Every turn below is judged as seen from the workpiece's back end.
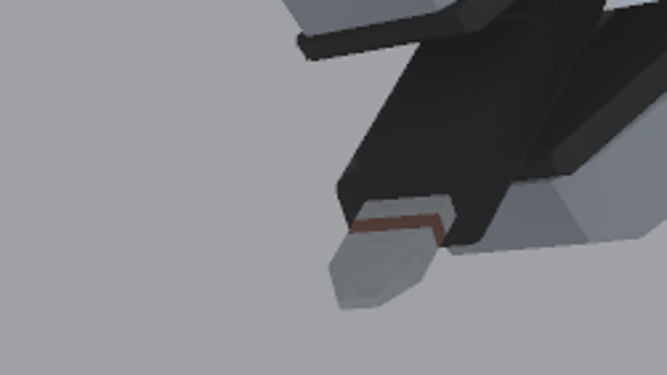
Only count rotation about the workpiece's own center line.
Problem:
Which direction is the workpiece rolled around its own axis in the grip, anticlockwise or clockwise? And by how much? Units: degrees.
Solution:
anticlockwise, 19°
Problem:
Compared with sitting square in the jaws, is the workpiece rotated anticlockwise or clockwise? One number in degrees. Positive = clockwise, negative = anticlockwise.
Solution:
-19
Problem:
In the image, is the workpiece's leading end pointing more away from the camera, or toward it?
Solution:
toward
